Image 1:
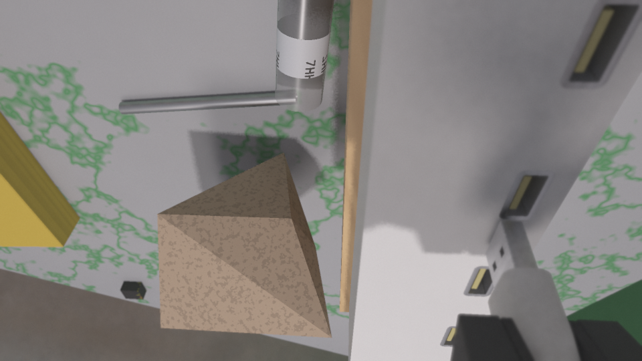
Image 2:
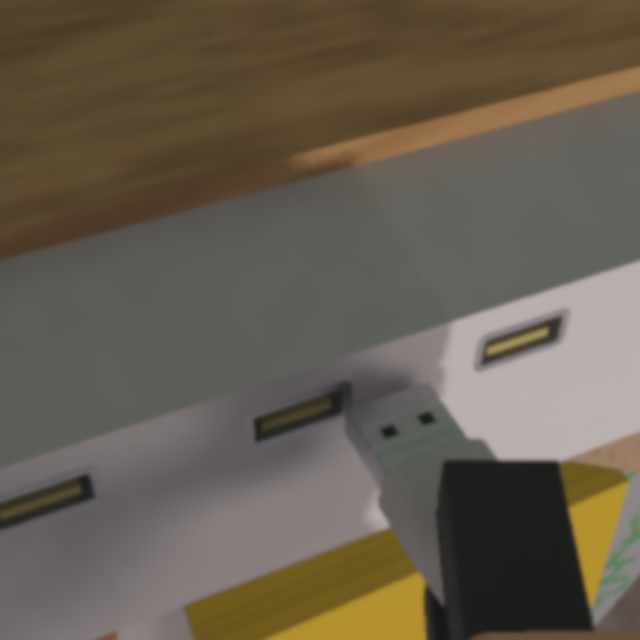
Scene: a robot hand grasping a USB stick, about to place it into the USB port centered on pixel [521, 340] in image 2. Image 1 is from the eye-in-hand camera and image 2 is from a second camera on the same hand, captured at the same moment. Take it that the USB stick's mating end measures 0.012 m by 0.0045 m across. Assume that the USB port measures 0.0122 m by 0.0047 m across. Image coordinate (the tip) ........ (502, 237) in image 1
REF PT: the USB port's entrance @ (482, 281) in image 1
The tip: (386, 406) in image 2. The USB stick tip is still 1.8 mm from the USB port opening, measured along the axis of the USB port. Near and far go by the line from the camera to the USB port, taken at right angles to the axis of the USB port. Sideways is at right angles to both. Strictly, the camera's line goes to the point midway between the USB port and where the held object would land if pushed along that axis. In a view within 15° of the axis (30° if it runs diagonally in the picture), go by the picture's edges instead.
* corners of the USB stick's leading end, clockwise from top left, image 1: (500, 219), (522, 220), (505, 253), (484, 252)
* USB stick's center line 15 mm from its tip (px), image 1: (521, 300)
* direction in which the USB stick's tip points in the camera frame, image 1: [0.06, -0.72, 0.69]
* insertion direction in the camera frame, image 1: [0.06, -0.72, 0.69]
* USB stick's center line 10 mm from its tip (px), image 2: (422, 461)
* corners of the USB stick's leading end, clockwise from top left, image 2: (344, 408), (428, 380), (425, 404), (343, 432)
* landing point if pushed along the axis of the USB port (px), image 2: (379, 396)
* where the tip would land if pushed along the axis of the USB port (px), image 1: (500, 230)
